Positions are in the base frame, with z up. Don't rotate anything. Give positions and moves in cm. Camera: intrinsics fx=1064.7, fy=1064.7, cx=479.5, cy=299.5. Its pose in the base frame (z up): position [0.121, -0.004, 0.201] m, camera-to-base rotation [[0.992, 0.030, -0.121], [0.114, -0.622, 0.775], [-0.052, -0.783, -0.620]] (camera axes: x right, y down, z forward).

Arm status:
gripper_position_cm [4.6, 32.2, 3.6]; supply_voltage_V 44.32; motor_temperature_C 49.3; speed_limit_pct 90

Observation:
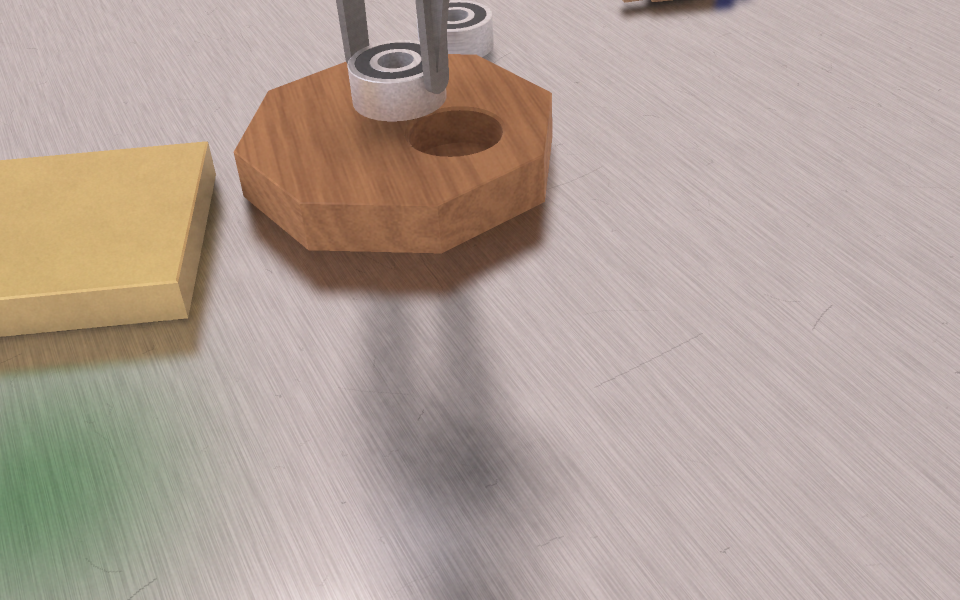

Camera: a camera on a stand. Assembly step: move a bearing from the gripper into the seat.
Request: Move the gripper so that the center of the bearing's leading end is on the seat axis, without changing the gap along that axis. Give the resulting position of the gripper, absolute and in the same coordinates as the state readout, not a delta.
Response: [6.5, 31.8, 3.6]
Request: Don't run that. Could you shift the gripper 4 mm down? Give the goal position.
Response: [4.6, 32.2, 3.2]
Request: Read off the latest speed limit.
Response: 90%
